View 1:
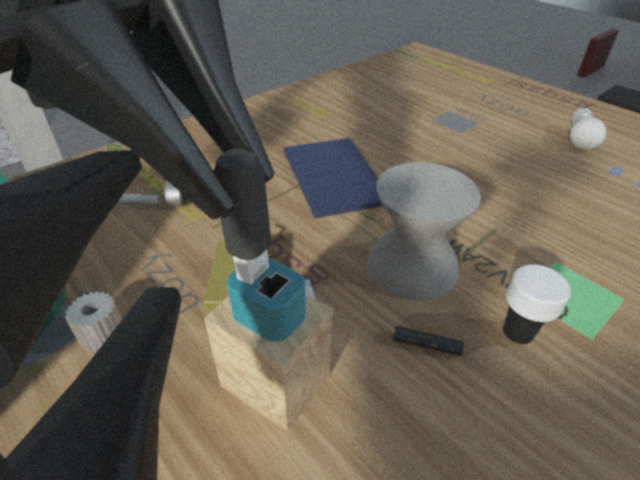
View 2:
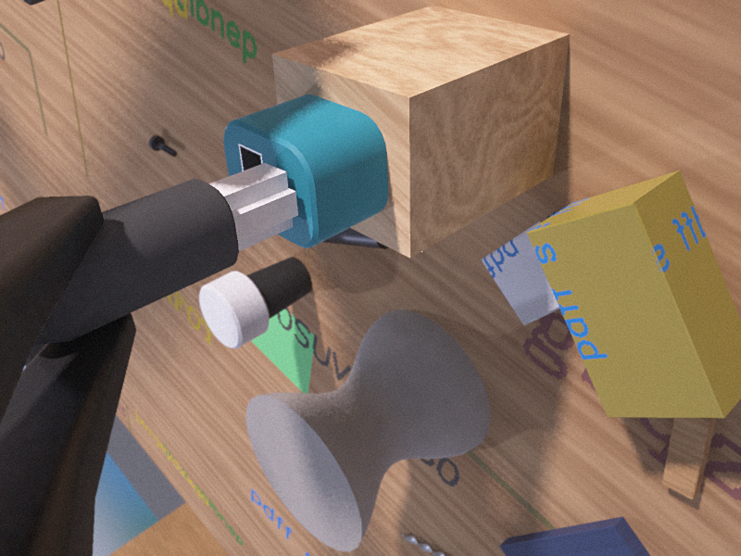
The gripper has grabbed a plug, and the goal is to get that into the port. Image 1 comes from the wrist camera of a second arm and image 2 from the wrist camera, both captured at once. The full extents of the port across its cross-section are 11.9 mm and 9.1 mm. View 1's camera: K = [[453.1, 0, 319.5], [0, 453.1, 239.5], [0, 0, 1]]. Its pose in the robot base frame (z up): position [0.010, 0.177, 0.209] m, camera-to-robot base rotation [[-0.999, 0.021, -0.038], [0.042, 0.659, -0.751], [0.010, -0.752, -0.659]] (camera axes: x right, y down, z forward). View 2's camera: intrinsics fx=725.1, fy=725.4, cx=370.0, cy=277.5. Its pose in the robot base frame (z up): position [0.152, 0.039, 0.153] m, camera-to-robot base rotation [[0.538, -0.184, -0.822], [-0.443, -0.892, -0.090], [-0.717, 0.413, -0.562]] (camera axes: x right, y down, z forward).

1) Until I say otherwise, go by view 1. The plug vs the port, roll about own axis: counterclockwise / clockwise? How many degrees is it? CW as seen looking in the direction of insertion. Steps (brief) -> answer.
Across its tip, its midline runs from (244, 268) to (262, 277)
Matched to the port, that would run from (245, 268) to (262, 277)
So it's rolled about 2° counterclockwise
Answer: 2° counterclockwise
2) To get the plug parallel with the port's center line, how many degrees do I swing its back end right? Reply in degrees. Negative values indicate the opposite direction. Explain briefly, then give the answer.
Tip at (253, 273)
50 mm back along its center line: (237, 166)
If it were straight, that would be at (240, 164)
The difference has a component of 2.9 px left
At about 3.13 px/mm, that's 2.9 / 3.13 = 0.9 mm
Its back end leans asin(0.9 / 50) = 1° that way, so its tip points right
Answer: 1
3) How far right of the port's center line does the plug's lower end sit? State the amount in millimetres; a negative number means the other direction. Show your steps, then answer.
Tip at (253, 273), port at (273, 285)
Gap along the axis ≈ 1.2 mm
Pushed straight in, it lands at (253, 275)
Its miss has a component of 18.7 px left
Scale that way ≈ 2.56 px/mm
Offset = 18.7 / 2.56 = 7.3 mm
Answer: -7.3
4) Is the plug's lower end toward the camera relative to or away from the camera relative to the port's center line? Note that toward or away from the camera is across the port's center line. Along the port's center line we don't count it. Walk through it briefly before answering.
View 1: tip at (253, 273), port at (273, 285)
View 2: tip at (279, 194), port at (253, 177)
Let g be the gap along the axis, d the offset away from view 1's camera, and s the offset to the right in view 1
s ≈ -7.3 mm
In view 1 it looks 5.7 mm out along the axis: 0.69 g + 0.73 d + 0.02 s = 5.7
In view 2 it looks -3.3 mm out along the axis: 0.87 g - 0.12 d + 0.48 s = -3.3
Solving: g = 1.2 mm, d = 6.9 mm
Answer: Away
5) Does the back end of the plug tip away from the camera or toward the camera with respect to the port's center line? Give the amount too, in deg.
1° toward
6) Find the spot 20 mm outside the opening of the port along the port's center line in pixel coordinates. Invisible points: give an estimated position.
(270, 247)
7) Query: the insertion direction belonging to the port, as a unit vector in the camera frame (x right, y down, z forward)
[-0.01, 0.75, 0.66]
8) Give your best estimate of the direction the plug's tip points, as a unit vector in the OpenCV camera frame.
[0.01, 0.74, 0.67]
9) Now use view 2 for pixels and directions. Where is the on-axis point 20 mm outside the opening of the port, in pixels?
(167, 213)
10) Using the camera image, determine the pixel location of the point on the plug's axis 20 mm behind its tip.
(191, 231)
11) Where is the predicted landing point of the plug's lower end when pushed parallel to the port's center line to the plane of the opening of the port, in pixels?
(284, 192)
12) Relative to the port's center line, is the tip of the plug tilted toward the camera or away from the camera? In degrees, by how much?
1° away
